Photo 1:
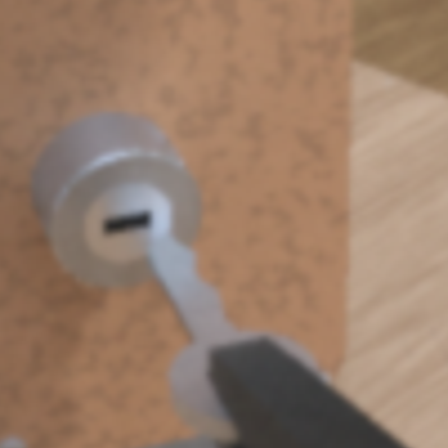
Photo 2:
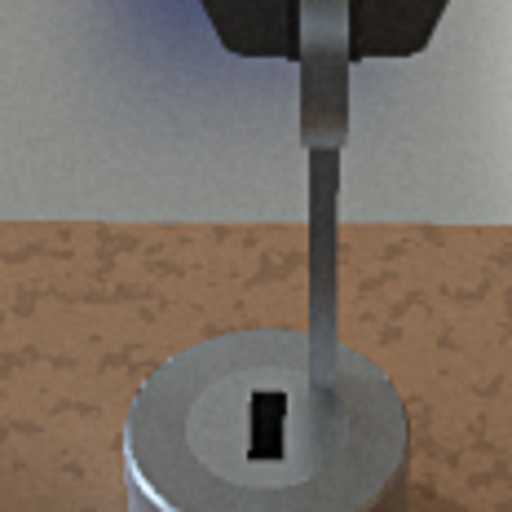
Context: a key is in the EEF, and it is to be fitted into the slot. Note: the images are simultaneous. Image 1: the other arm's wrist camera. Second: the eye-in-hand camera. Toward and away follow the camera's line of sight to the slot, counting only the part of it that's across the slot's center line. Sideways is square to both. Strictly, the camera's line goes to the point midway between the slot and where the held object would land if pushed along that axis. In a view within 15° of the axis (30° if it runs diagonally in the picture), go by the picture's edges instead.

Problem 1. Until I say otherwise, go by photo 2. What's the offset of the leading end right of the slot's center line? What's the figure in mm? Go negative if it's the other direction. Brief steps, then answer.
Leading end at [322, 378], slot at [267, 426]
Gap along the axis ≈ 0.2 mm
Pushed straight in, it lands at [322, 379]
Its miss has a component of 55.3 px right
Scale that way ≈ 12.84 px/mm
Offset = 55.3 / 12.84 = 4.3 mm
Answer: 4.3

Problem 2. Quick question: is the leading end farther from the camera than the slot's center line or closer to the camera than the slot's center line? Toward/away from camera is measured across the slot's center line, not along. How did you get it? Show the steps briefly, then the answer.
Photo 2: leading end at [322, 378], slot at [267, 426]
Photo 1: leading end at [164, 241], slot at [127, 222]
Let g be the gap along the axis, d the offset away from photo 2's camera, and s the offset to the right in photo 2
s ≈ 4.3 mm
In photo 2 it looks 3.6 mm out along the axis: 0.69 g + 0.72 d - 0.01 s = 3.6
In photo 1 it looks 3.2 mm across the axis (right is positive): 0.94 d - 0.33 s = 3.2
Solving: g = 0.2 mm, d = 4.9 mm
Answer: Farther

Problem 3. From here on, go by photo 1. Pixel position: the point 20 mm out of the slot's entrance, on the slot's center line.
[168, 298]

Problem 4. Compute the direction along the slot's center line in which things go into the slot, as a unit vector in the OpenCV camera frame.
[-0.27, -0.62, 0.74]

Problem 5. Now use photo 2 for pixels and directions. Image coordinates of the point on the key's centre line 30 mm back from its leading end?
[324, 73]

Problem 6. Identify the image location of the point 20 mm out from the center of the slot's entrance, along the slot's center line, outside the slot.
[264, 229]

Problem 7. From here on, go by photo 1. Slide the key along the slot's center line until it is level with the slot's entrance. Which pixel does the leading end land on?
[163, 241]

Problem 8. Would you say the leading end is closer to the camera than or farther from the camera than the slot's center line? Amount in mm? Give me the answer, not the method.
Farther, 5.7 mm

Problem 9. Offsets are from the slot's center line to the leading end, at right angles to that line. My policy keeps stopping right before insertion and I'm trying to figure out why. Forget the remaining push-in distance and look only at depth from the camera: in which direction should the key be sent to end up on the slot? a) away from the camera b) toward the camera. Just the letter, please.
b
